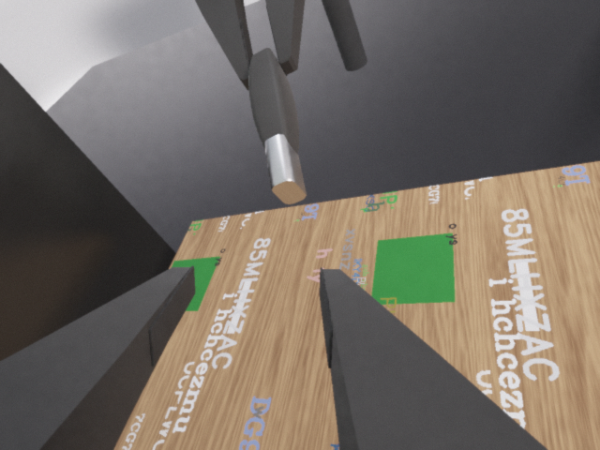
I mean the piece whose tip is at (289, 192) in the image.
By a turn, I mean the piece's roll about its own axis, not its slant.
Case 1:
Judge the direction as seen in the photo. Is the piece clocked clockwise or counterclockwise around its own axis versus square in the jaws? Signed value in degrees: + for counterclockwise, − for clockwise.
4.8
